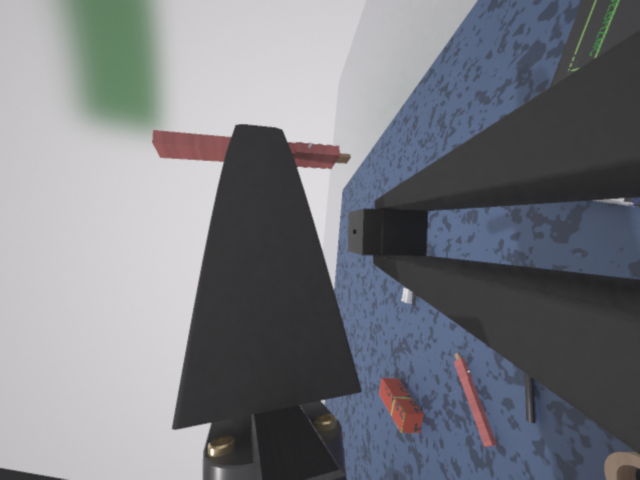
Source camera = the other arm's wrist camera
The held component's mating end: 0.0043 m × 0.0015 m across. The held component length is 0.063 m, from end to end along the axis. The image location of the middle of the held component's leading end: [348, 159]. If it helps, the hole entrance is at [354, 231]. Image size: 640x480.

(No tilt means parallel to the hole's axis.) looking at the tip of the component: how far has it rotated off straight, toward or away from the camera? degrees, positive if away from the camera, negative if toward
+8°
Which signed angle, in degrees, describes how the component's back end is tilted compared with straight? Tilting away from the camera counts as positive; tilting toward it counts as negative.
-8°
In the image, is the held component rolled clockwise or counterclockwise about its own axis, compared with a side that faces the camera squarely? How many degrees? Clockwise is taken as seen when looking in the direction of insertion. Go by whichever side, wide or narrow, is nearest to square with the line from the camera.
Hard to tell from this view: probably between 24 deg counterclockwise and 63 deg counterclockwise. I'd look again from closer, or from another side.
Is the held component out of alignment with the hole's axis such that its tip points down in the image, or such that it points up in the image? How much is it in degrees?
1 deg up
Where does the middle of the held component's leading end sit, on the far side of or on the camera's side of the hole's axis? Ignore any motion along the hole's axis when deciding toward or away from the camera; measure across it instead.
far side
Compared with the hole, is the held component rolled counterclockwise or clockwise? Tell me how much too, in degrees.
Can't tell exactly from this view: somewhere between 9 deg clockwise and 30 deg counterclockwise. I'd look again from closer, or from another side.
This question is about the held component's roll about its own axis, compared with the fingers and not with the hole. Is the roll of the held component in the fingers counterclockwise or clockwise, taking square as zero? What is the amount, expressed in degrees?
Can't tell exactly from this view: somewhere between 5 deg clockwise and 34 deg counterclockwise. A closer look or another angle would help.
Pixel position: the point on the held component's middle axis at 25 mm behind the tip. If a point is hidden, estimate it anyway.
[281, 153]
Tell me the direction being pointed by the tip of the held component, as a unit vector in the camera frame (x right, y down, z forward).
[0.96, -0.02, 0.29]
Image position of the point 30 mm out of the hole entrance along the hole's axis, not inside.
[272, 229]
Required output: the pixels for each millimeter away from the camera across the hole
0.9
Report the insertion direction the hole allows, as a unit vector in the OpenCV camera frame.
[0.99, 0.02, 0.16]
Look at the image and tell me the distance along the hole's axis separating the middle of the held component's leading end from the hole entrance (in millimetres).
3
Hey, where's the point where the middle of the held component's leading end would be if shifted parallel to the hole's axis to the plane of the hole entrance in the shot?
[355, 159]
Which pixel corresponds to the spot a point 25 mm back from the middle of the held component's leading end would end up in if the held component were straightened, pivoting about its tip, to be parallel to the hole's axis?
[280, 154]
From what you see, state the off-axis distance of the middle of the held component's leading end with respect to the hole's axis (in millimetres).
27
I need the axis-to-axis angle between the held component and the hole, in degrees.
8
